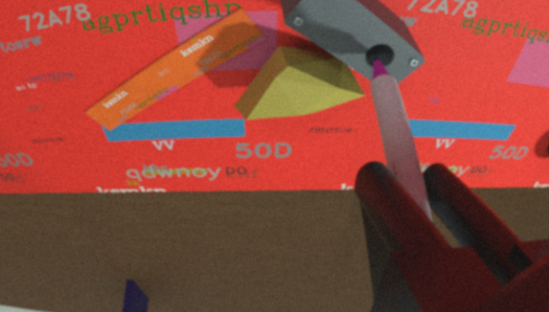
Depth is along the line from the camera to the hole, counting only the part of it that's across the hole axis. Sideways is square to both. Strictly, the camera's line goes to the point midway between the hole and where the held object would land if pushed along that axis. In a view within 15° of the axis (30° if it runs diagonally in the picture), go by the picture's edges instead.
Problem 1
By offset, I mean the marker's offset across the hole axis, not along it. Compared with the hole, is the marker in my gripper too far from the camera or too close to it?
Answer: It's too close to the camera.
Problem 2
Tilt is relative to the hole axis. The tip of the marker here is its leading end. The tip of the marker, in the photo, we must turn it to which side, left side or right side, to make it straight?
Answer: left
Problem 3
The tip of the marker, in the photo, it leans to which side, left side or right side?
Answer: right
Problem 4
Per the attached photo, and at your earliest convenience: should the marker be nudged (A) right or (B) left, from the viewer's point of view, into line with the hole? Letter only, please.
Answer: A
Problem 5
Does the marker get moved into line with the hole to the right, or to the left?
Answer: right
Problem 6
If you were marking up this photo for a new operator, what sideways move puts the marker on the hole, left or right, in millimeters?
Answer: Right, 2.3 mm
